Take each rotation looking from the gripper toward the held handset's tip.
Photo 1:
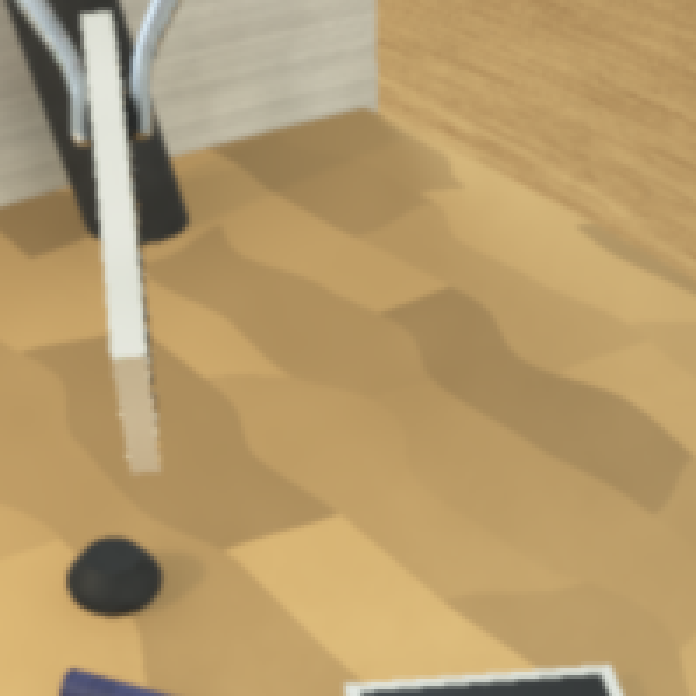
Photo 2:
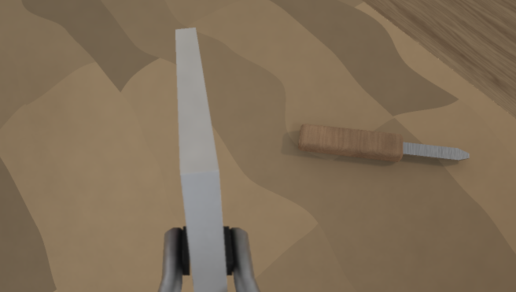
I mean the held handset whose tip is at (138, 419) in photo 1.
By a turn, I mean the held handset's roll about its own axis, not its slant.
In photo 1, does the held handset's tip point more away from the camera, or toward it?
toward
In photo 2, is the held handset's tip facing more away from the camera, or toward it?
away
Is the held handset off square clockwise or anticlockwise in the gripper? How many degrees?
5 degrees anticlockwise
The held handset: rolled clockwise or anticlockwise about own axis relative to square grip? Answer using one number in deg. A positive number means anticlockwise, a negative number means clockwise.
5
